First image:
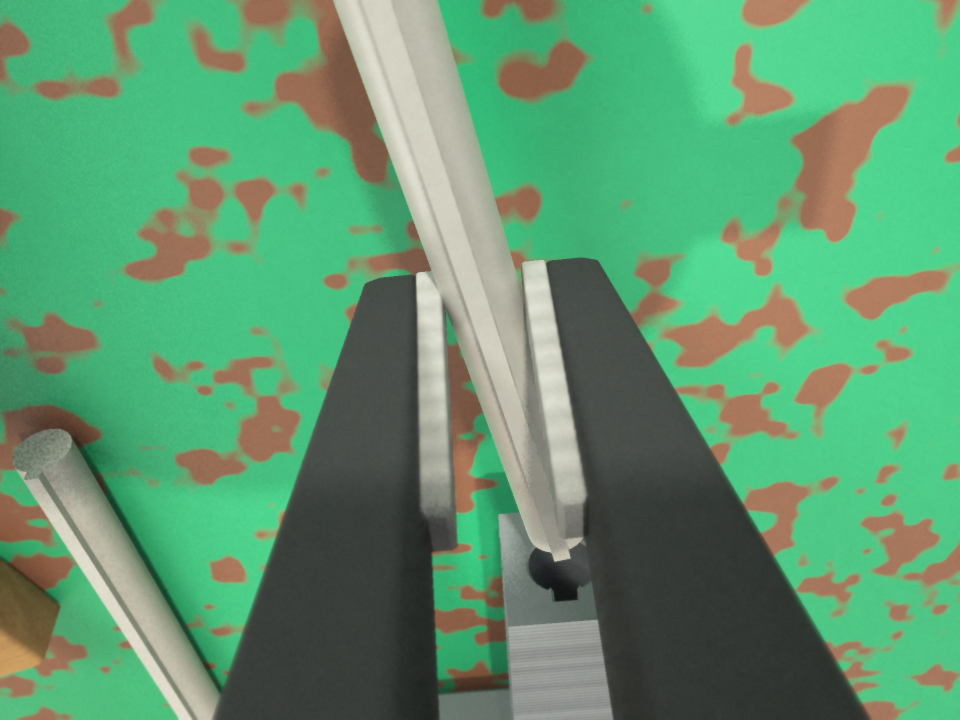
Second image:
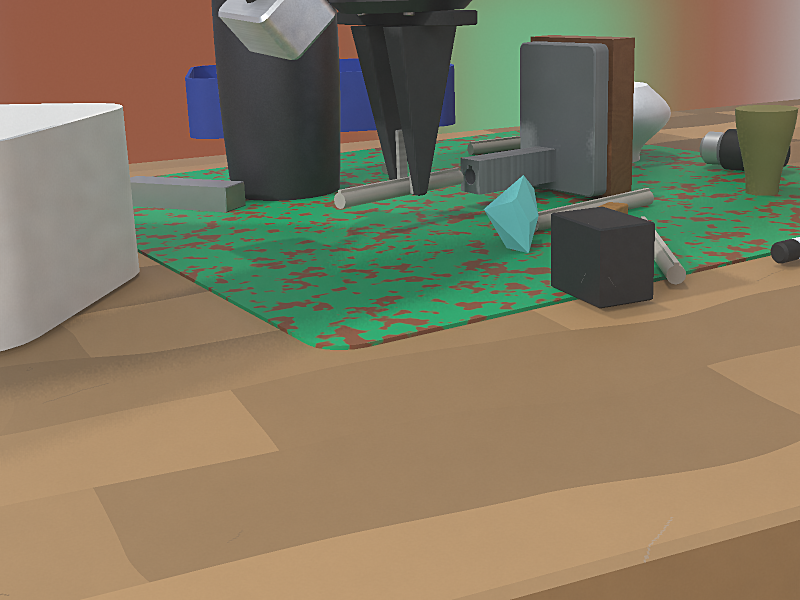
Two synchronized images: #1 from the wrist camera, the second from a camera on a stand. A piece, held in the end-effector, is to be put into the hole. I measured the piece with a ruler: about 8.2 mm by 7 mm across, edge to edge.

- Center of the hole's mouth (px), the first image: (561, 562)
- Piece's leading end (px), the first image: (557, 526)
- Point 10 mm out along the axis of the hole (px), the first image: (561, 509)
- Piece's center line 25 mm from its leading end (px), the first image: (508, 375)
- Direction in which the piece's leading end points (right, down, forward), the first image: [0.24, 0.70, 0.67]
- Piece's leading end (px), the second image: (458, 177)
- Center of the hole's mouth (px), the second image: (469, 176)
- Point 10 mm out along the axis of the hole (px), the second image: (453, 178)
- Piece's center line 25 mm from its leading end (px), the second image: (423, 184)
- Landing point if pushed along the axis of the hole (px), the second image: (470, 175)
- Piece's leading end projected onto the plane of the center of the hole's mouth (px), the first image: (557, 567)
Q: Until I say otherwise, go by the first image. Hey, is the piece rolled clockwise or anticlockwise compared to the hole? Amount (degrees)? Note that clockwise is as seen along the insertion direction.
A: 0°
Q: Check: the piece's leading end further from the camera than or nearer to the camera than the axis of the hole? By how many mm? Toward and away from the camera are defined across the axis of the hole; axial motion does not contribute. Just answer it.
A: 1 mm nearer
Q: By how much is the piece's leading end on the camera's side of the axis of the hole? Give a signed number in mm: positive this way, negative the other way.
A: 1
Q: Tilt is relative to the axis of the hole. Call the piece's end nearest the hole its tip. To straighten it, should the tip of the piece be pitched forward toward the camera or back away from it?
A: The tip should be pitched forward toward the camera.
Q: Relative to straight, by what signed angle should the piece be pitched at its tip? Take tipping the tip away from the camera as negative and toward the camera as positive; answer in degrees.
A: +2°
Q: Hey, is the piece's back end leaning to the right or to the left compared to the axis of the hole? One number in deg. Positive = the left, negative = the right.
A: 11
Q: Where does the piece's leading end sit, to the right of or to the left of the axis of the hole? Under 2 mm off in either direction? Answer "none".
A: none
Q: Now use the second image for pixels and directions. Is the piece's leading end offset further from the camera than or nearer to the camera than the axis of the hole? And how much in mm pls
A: 1 mm nearer
